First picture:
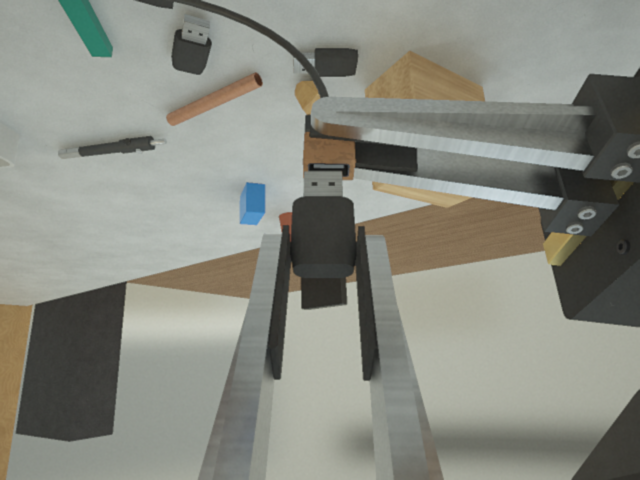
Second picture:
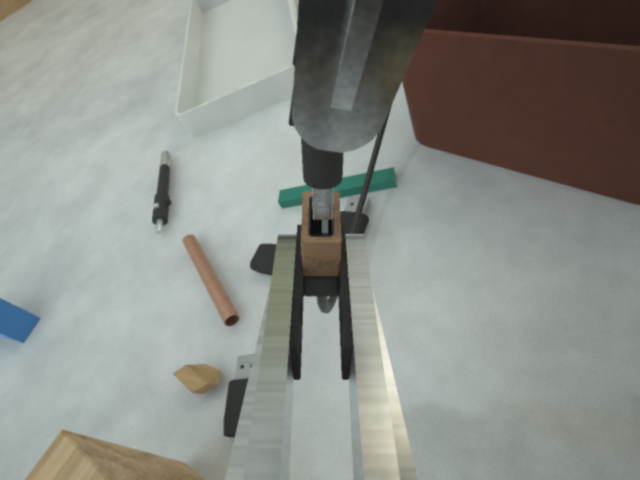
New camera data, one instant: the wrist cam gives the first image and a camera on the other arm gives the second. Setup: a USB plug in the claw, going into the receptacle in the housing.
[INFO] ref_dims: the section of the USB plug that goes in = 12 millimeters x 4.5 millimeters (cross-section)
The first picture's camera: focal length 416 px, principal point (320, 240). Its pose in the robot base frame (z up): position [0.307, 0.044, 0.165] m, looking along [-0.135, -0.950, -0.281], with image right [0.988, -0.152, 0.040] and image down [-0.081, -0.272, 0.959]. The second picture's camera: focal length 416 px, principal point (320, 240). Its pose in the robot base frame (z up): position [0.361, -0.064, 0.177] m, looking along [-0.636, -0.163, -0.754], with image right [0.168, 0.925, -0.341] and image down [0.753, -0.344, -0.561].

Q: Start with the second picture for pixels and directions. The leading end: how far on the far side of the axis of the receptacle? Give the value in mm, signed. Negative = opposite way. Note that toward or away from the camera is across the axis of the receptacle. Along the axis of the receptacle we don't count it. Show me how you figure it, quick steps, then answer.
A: The second picture: leading end at (322, 201), receptacle at (321, 215)
The first picture: leading end at (322, 175), receptacle at (328, 170)
Let g be the gap along the axis, d the offset away from the second picture's camera, and s the offset to the right in the second picture
s ≈ 0.3 mm
In the second picture it looks 3.4 mm out along the axis: 0.69 g + 0.72 d = 3.4
In the first picture it looks -1.8 mm across the axis (right is positive): -1.0 d + 0.03 s = -1.8
Solving: g = 3.0 mm, d = 1.8 mm
=> 1.8
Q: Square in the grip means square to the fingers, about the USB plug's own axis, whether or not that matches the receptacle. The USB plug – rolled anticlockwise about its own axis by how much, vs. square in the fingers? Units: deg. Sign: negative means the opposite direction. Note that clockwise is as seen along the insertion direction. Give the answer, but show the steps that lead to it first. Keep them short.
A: Across its leading end, its midline runs from (313, 201) to (332, 201)
Square in the fingers, that would run from (313, 201) to (332, 201)
So it's rolled about 0°
=> 0
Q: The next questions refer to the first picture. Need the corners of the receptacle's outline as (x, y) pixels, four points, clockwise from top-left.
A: (309, 163), (348, 164), (347, 176), (309, 175)
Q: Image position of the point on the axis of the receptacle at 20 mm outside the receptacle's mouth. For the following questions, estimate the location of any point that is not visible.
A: (328, 218)
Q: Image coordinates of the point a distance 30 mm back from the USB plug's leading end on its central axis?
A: (323, 254)
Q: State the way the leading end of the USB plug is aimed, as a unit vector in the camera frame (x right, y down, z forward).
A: [0.00, -0.81, 0.59]
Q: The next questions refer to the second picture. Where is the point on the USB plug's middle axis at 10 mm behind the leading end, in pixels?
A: (322, 168)
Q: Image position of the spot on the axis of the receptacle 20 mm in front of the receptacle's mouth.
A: (321, 146)
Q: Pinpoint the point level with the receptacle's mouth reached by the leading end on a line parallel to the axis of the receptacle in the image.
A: (322, 210)
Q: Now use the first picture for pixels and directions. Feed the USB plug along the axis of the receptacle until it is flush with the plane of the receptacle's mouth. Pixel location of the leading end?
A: (323, 169)
